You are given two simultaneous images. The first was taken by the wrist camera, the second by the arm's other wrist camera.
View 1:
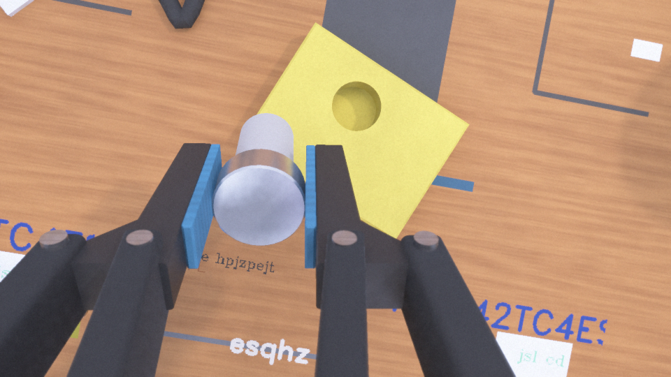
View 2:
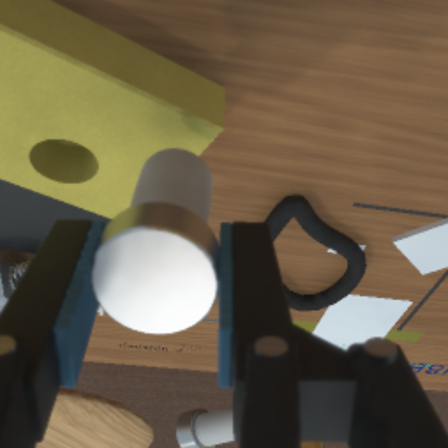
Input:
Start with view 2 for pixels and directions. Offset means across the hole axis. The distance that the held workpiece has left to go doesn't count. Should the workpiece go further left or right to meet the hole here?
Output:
left
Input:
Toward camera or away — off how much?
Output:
17.3 mm toward the camera.
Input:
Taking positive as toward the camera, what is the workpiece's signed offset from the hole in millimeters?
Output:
+17.3 mm
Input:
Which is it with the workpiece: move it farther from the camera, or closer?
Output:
Move it farther from the camera, 17.3 mm.
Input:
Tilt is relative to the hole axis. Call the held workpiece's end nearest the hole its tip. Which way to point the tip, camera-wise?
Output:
Toward the camera.
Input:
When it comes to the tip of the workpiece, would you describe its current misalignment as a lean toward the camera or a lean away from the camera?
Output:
Away
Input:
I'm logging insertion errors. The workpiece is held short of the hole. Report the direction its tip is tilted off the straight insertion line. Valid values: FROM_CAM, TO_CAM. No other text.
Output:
FROM_CAM
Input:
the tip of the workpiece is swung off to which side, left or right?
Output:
right
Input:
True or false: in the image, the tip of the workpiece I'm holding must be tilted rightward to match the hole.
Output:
False
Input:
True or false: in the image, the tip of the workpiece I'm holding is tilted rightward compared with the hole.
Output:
True
